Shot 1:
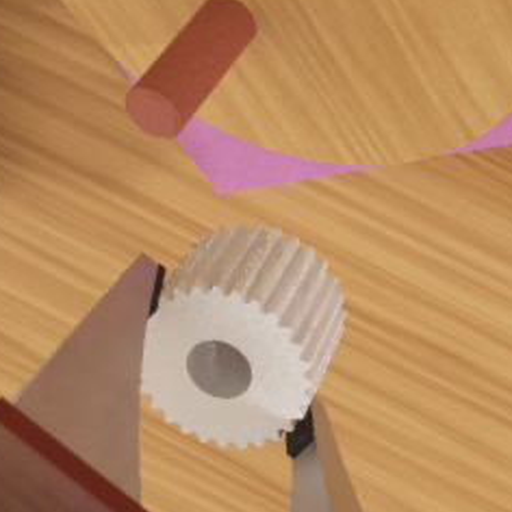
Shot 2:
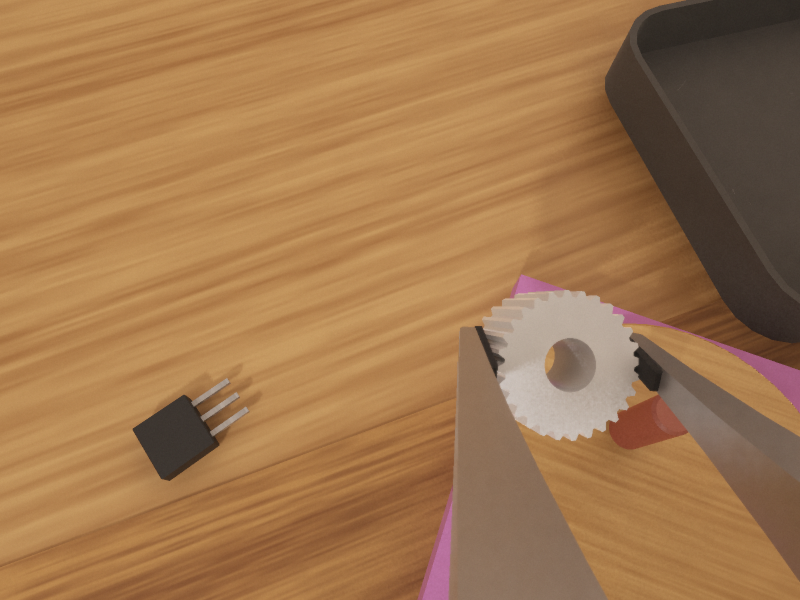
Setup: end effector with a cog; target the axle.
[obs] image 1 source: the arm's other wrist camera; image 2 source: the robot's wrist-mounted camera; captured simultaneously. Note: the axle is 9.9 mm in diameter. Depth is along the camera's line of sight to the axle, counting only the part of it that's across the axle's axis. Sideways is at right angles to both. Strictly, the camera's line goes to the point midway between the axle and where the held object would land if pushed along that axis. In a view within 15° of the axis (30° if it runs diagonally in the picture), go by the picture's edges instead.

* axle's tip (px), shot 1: [150, 117]
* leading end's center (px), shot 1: [260, 300]
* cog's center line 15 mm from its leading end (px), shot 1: [228, 353]
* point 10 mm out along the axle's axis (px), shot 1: [114, 161]
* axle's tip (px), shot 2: [674, 412]
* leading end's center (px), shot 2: [532, 355]
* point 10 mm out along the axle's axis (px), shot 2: [699, 403]
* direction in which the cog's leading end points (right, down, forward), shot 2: [-0.13, 0.03, 0.99]
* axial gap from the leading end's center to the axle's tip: 0.54 cm
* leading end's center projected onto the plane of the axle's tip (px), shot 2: [526, 362]
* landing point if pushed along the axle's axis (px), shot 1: [275, 276]
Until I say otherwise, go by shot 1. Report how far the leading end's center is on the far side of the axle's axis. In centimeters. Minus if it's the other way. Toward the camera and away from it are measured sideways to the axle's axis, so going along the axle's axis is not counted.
1.65
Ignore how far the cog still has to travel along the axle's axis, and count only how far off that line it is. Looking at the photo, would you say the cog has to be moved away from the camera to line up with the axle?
No
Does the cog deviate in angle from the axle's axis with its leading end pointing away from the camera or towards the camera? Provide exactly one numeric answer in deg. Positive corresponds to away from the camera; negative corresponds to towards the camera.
22
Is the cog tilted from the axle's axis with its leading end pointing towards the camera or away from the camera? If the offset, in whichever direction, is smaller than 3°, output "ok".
away
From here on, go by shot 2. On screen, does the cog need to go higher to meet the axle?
No
